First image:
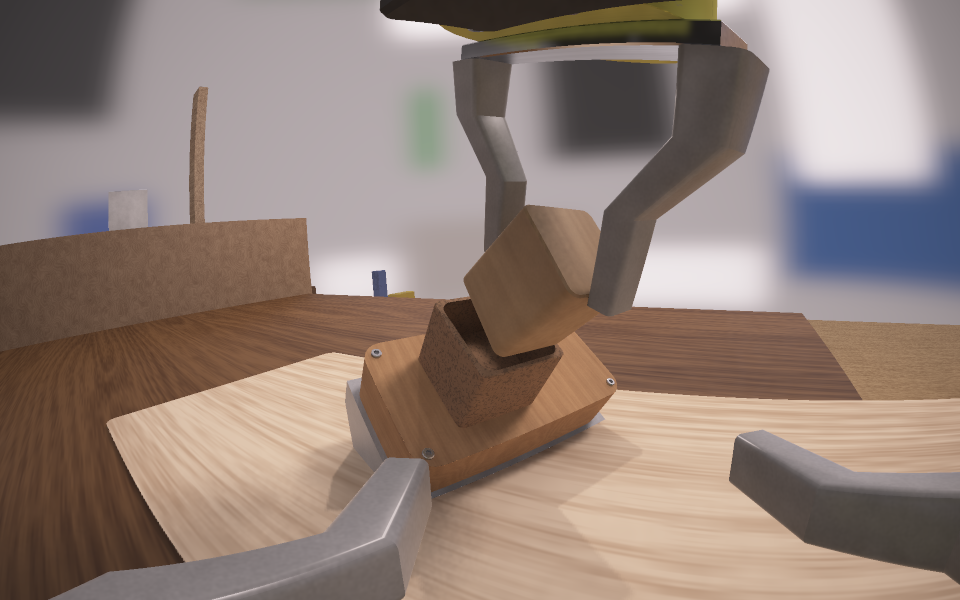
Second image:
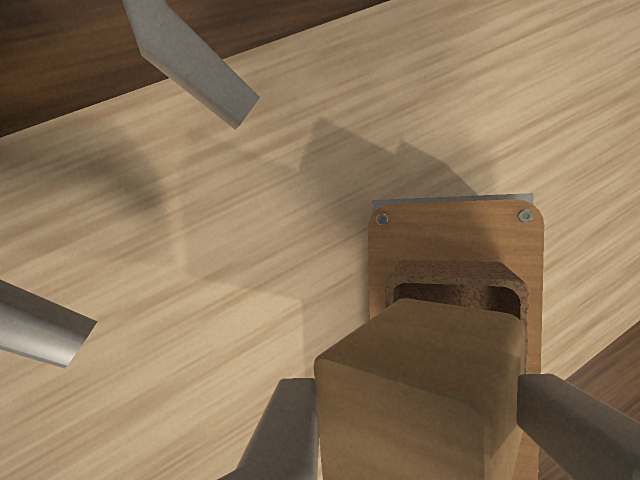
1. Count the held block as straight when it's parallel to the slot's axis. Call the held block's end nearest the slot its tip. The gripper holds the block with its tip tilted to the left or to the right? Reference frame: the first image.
The tip is tilted to the left.
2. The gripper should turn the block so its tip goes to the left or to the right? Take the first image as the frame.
So the tip goes to the right.
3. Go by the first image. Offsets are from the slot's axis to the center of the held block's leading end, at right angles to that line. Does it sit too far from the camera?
Yes.
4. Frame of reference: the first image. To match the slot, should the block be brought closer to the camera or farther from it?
Closer
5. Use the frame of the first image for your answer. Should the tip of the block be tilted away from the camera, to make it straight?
No
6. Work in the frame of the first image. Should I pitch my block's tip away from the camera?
No.
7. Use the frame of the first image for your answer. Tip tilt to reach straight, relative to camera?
9.0° toward the camera.
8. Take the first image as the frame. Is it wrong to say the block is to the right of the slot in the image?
No
